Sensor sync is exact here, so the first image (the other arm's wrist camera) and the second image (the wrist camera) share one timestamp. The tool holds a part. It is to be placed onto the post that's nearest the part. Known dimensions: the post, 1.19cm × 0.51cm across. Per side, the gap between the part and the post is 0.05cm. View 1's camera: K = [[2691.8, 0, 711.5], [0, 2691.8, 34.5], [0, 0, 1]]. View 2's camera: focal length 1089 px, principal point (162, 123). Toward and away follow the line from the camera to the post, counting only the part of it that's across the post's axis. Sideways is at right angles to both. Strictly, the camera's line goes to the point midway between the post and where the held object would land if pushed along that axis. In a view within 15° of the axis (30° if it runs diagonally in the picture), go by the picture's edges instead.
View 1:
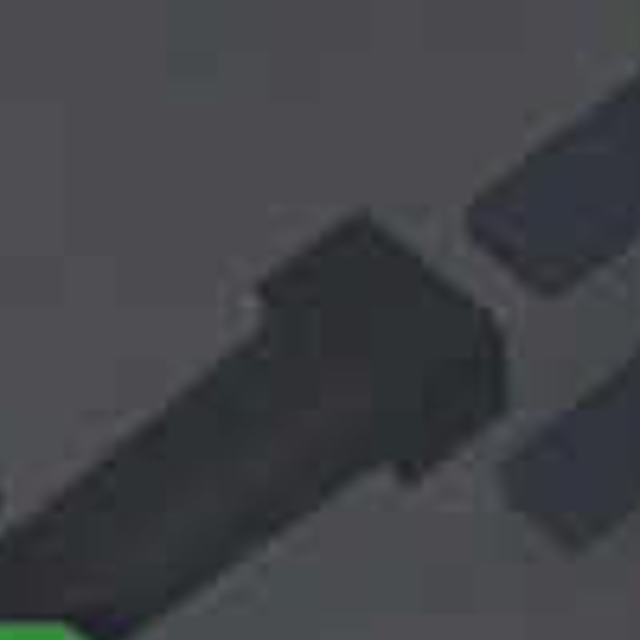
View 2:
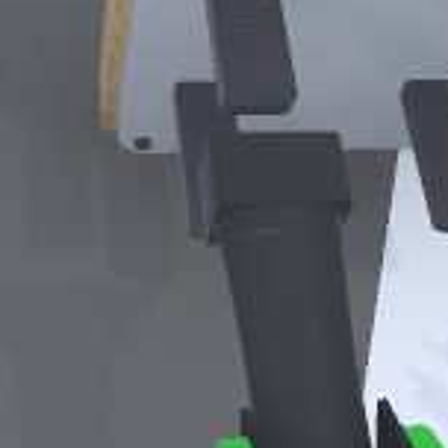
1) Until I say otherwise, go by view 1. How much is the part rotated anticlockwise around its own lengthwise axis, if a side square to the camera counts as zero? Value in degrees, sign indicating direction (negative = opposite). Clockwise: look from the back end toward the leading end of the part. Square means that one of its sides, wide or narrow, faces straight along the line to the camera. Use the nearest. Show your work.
Across its leading end, its midline runs from (365, 249) to (509, 368)
Square to the camera, that would run from (371, 220) to (501, 394)
So it's rolled about 33° anticlockwise
Final answer: 33

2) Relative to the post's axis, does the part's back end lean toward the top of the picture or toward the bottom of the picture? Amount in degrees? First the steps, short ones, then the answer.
Leading end at (436, 307)
30 mm back along its center line: (178, 501)
If it were straight, that would be at (178, 501)
The difference has a component of 0.2 px toward the top of the picture
At about 11.41 px/mm, that's 0.2 / 11.41 = 0.0 mm
Its back end leans asin(0.0 / 30) = 0° that way
Final answer: 0°

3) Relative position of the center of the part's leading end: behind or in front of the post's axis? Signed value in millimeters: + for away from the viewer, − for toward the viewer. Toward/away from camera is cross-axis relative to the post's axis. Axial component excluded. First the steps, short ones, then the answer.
View 1: leading end at (436, 307), post at (501, 258)
View 2: leading end at (267, 153), post at (259, 110)
Let g be the gap along the axis, d the offset away from view 1's camera, and s the offset downward in view 1
s ≈ 0.0 mm
In view 1 it looks 7.6 mm out along the axis: 0.92 g + 0.39 d = 7.6
In view 2 it looks 0.1 mm across the axis (right is positive): -0.75 d + 0.66 s = 0.1
Solving: g = 8.3 mm, d = -0.1 mm
Final answer: -0.1
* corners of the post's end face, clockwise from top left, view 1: (467, 223), (534, 276), (535, 293), (469, 240)
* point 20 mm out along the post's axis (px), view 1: (338, 380)
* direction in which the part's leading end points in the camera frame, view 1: [0.70, -0.52, 0.49]
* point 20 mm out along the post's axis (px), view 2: (277, 220)
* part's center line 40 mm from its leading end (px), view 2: (307, 403)
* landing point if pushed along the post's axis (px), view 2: (260, 109)
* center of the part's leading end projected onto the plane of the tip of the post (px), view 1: (501, 258)

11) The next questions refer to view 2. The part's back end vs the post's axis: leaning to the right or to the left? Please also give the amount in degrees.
0°
